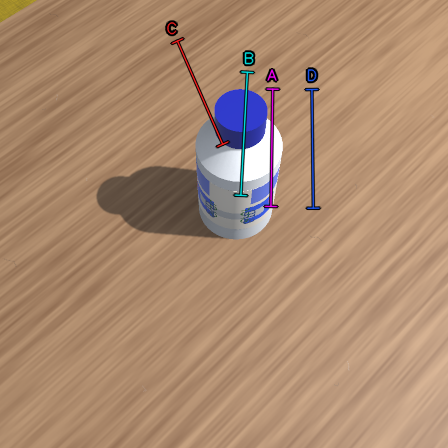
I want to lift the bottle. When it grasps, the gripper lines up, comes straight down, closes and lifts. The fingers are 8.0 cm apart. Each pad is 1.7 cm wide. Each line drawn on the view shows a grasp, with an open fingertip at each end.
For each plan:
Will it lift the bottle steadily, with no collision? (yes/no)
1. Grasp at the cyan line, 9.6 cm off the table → yes
